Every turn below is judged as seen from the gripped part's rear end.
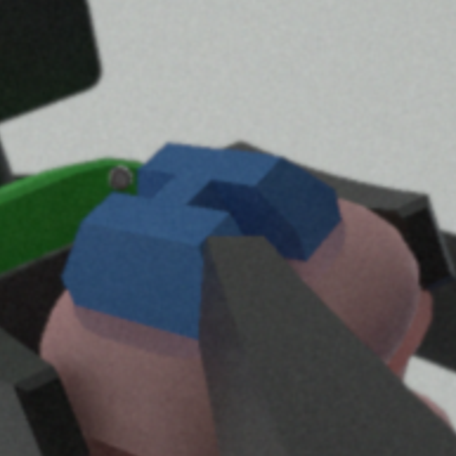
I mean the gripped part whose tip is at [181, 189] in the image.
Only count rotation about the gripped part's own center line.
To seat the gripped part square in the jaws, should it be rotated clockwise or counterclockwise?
Counterclockwise
